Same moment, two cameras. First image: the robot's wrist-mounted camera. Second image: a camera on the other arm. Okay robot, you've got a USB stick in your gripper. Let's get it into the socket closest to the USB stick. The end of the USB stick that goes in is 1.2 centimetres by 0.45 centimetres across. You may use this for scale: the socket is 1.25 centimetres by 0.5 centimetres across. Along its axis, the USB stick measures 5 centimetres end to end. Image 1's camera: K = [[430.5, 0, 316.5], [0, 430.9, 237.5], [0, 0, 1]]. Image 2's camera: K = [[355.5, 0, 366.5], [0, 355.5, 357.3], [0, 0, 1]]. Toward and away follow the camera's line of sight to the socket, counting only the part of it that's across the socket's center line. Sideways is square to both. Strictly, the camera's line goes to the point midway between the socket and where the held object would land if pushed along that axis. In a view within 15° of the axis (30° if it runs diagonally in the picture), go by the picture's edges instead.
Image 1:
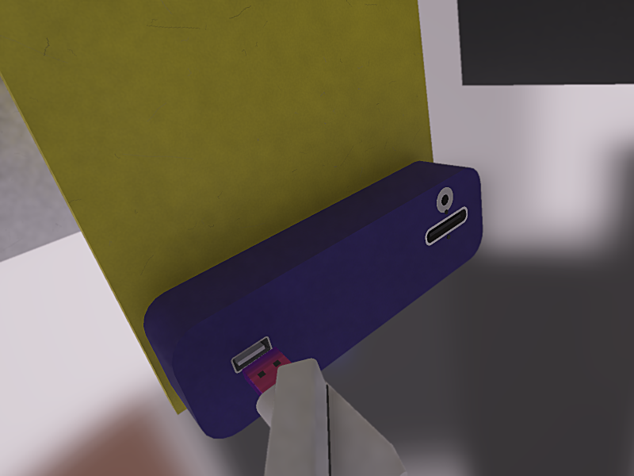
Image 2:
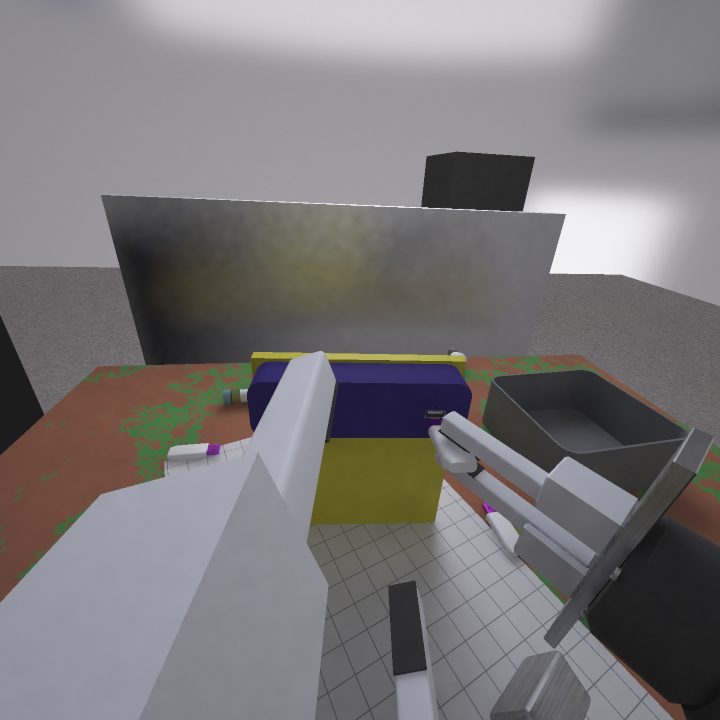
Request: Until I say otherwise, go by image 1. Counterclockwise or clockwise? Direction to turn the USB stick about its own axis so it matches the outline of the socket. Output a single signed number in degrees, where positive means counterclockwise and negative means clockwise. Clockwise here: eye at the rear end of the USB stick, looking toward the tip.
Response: -2
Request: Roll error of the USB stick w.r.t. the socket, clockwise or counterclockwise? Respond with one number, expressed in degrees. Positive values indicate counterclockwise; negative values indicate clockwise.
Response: 2
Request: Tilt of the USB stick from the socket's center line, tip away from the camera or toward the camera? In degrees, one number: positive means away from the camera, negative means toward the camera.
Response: -9
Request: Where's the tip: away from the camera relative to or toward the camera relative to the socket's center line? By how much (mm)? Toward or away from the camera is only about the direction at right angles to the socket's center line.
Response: toward, 1 mm
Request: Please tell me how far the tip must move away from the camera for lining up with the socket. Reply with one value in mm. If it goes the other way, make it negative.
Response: 1
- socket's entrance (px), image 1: (252,354)
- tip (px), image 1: (260,362)
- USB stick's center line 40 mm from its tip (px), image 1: (352,462)
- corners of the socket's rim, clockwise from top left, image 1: (232,359), (266,337), (271,349), (237,372)
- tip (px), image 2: (437,421)
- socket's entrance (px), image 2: (435,414)
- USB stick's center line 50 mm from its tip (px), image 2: (463,467)
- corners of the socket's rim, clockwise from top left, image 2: (426,411), (445,411), (444,417), (425,417)
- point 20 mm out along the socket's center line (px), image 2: (442,434)
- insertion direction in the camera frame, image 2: [-0.06, -0.45, 0.89]
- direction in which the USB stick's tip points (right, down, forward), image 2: [-0.07, -0.30, 0.95]
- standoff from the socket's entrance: 6 mm
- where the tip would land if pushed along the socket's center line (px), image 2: (435,415)
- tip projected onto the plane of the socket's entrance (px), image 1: (250,353)
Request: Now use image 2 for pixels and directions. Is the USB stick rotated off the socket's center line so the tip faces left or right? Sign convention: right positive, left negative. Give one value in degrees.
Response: -4
